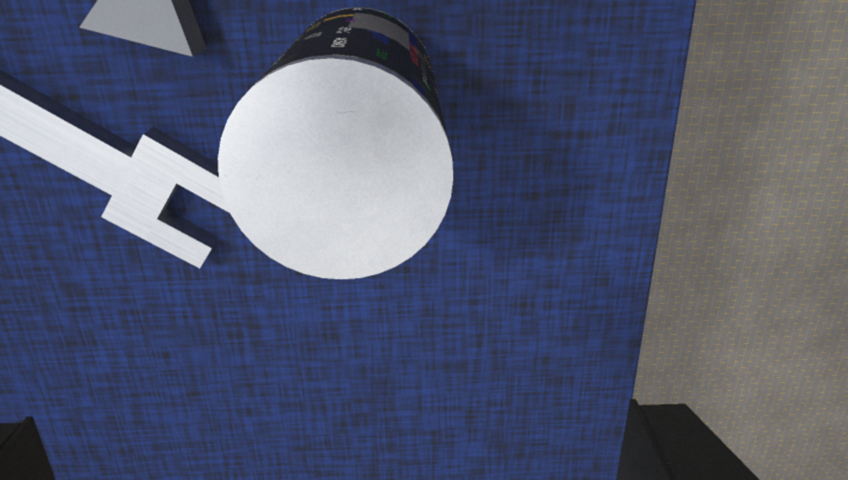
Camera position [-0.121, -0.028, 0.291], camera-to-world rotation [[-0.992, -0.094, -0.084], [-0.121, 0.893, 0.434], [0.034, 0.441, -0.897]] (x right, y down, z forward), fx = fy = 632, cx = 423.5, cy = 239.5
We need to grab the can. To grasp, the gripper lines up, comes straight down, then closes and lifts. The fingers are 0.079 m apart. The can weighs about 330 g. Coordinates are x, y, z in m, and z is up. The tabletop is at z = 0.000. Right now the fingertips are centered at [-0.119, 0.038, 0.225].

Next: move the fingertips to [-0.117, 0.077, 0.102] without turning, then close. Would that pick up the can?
No.

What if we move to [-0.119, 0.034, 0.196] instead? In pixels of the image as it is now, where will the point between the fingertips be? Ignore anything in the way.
[354, 314]
